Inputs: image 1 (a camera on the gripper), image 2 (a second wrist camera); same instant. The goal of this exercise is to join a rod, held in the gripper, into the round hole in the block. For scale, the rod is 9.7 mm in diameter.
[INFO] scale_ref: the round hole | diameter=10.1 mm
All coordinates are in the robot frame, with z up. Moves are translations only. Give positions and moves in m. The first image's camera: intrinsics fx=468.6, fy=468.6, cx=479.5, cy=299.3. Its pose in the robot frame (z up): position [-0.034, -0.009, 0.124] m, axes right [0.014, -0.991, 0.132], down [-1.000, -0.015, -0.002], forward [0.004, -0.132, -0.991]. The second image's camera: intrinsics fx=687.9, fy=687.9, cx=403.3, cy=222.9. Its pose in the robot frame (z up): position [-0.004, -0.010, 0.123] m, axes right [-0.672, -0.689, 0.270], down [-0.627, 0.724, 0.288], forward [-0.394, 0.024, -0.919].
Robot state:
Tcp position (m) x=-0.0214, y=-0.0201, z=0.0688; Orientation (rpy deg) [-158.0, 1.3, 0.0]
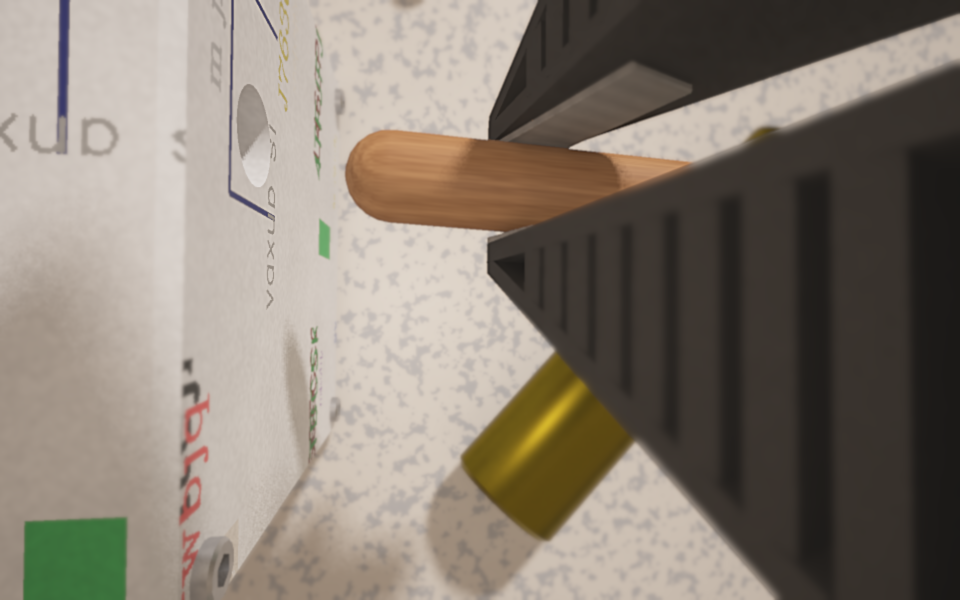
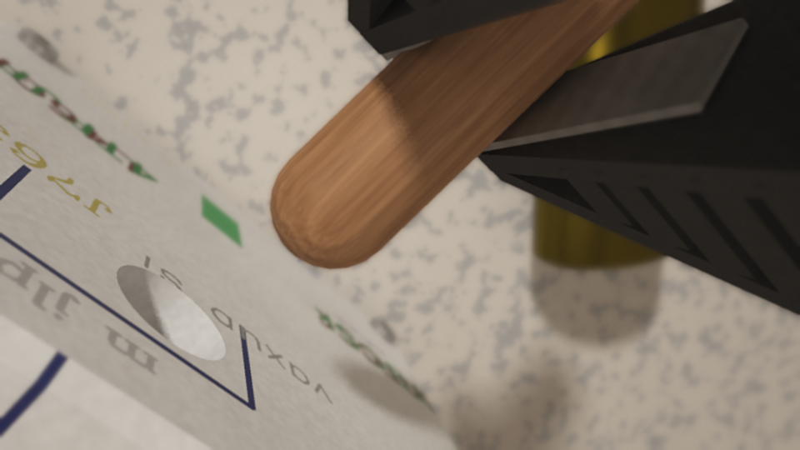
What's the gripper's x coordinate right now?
-0.0214
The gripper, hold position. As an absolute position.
x=-0.0214, y=-0.0201, z=0.0688
